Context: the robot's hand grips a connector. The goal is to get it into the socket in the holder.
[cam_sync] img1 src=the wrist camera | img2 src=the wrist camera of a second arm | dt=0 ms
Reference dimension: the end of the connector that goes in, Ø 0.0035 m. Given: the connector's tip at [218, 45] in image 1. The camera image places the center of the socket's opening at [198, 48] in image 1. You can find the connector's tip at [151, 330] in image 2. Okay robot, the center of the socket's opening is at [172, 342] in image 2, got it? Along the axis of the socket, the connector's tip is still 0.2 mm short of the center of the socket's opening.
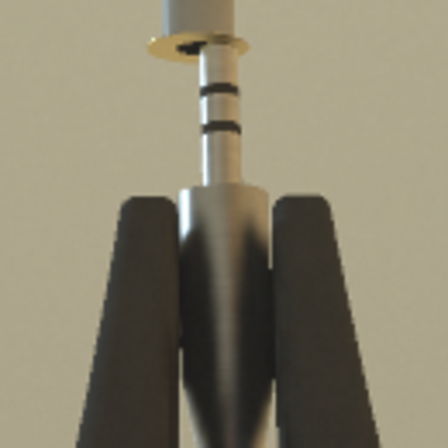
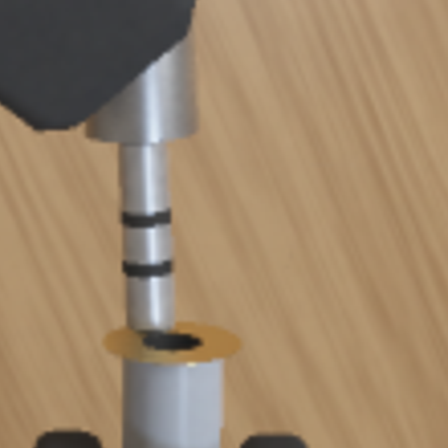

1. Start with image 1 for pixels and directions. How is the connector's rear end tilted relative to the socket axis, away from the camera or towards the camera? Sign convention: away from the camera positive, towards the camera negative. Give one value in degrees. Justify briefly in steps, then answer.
If it were straight, the connector would be seen about 73° from end-on
It's seen about 70° from end-on
Its rear end leans 73 - 70 = 3° towards the camera, so its leading end points away from the camera
So: -3
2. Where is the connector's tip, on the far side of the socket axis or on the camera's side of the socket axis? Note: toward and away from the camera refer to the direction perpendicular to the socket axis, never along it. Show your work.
Image 1: leading end at [218, 45], socket at [198, 48]
Image 2: leading end at [151, 330], socket at [172, 342]
Let g be the gap along the axis, d the offset away from image 1's camera, and s the offset to the right in image 1
s ≈ 1.9 mm
In image 1 it looks -0.2 mm out along the axis: 0.96 g + 0.29 d = -0.2
In image 2 it looks -1.5 mm across the axis (right is positive): 1.0 d + 0.01 s = -1.5
Solving: g = 0.3 mm, d = -1.5 mm
So: camera's side
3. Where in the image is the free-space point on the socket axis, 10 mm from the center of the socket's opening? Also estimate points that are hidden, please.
[198, 154]
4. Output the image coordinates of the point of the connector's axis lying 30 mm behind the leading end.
[228, 385]
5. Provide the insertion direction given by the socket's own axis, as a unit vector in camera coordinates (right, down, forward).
[-0.01, -0.90, 0.44]
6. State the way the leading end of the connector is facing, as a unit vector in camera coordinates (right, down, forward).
[-0.03, -0.87, 0.49]
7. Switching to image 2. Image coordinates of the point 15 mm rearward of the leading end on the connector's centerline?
[141, 117]
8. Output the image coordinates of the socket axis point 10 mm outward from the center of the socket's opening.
[173, 199]
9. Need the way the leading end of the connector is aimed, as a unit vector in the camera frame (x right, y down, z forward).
[0.05, 1.00, 0.09]
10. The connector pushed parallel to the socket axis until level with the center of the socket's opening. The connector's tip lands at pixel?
[151, 334]
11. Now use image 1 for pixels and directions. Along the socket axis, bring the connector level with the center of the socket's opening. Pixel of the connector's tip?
[218, 43]
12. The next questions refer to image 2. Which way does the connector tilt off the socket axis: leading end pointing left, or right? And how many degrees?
right, 3°
